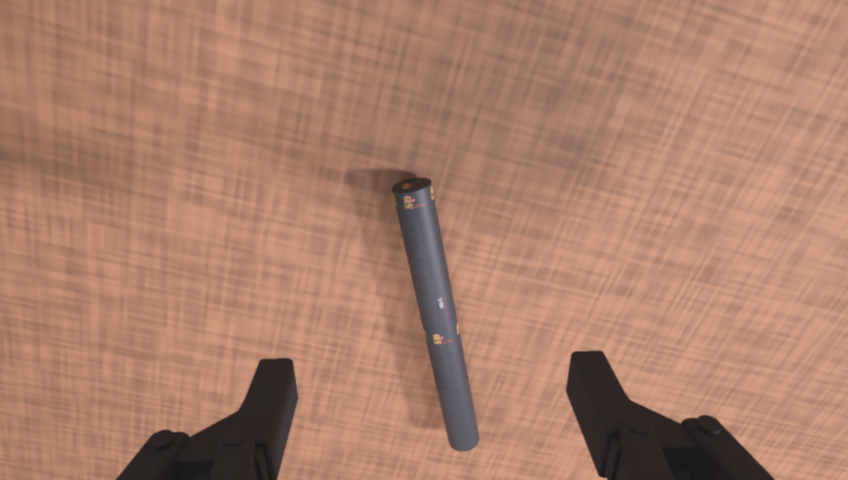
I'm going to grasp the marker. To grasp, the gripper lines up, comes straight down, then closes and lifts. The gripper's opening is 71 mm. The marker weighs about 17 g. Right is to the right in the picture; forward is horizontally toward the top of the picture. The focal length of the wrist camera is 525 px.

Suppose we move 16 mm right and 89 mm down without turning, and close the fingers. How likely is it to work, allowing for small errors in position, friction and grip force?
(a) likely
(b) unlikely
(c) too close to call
a

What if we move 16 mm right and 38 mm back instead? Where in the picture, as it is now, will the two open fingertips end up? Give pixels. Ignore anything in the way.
[365, 478] and [606, 471]

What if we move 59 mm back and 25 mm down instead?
[327, 462] and [528, 456]

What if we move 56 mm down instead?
[325, 272] and [524, 268]
